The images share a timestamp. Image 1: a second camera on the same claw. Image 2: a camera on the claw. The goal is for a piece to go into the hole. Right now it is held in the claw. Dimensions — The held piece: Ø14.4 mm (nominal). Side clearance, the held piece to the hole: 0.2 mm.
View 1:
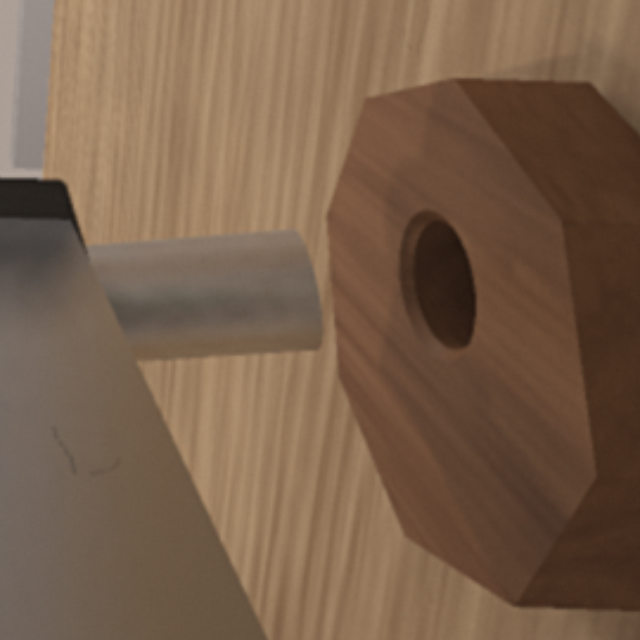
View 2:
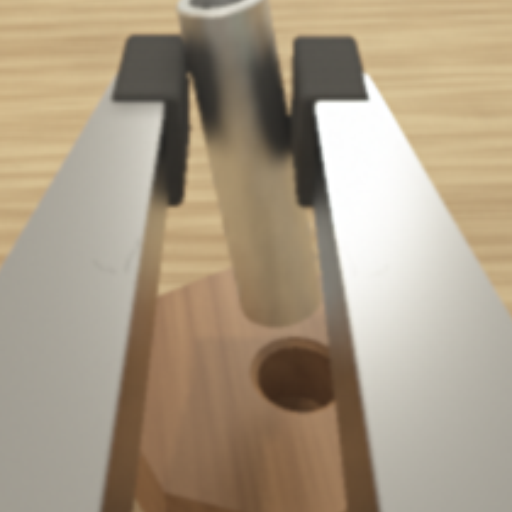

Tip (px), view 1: [304, 288]
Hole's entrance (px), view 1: [434, 283]
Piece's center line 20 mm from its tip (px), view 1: [142, 299]
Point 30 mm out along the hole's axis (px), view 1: [187, 275]
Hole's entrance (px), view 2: [298, 373]
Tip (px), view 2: [281, 299]
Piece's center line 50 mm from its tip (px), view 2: [228, 37]
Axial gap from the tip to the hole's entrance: 14.2 mm
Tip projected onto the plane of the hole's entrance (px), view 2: [279, 359]
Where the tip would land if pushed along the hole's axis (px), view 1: [418, 292]
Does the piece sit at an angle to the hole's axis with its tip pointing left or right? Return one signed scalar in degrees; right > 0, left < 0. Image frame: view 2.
11
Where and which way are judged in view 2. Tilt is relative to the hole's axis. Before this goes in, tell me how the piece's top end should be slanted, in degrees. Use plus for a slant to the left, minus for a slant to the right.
-11°
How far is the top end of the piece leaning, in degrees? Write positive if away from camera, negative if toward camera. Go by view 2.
+4°
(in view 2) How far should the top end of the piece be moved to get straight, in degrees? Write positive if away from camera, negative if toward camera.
-4°
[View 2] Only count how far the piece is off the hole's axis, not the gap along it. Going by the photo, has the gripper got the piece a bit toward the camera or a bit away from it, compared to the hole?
A bit away from the camera, 2.7 mm.
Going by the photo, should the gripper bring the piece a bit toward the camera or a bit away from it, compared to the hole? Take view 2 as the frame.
A bit toward the camera, 2.7 mm.
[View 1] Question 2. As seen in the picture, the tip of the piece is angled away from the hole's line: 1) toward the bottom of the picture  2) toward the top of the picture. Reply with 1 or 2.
2
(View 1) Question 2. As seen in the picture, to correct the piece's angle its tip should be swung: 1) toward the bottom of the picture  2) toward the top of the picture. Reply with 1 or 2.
1
